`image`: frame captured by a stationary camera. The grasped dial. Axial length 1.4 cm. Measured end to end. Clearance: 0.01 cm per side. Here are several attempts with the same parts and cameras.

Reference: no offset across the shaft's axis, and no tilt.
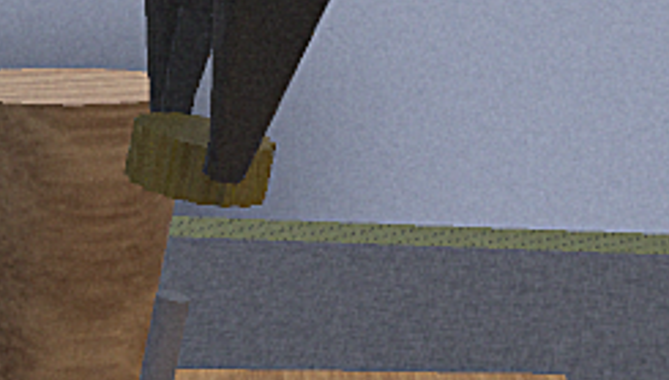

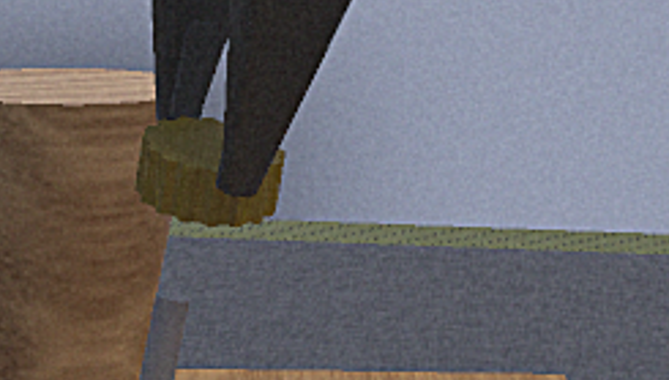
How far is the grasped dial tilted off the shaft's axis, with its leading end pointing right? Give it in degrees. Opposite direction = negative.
+2
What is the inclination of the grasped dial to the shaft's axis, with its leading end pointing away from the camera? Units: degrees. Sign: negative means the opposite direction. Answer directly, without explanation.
+10
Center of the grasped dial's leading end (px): [206, 197]
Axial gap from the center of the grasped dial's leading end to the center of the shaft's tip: 25 mm

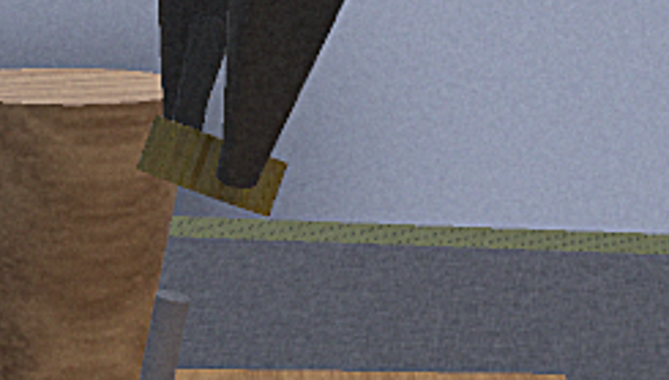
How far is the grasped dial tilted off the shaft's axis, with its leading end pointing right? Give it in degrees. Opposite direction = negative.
-9
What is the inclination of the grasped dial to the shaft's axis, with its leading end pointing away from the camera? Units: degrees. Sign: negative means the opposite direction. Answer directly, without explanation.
-12
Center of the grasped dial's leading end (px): [202, 192]
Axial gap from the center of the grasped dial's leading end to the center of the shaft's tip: 24 mm

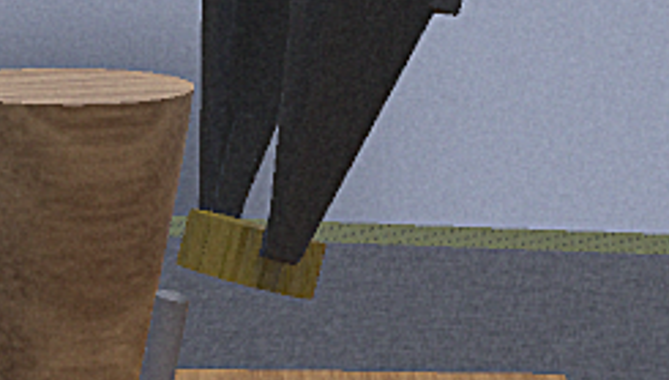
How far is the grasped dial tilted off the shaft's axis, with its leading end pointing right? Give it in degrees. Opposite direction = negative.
-3
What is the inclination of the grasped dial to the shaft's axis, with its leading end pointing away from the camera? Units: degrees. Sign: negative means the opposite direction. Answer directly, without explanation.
-12
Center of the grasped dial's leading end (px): [244, 281]
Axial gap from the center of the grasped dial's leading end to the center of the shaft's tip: 5 mm
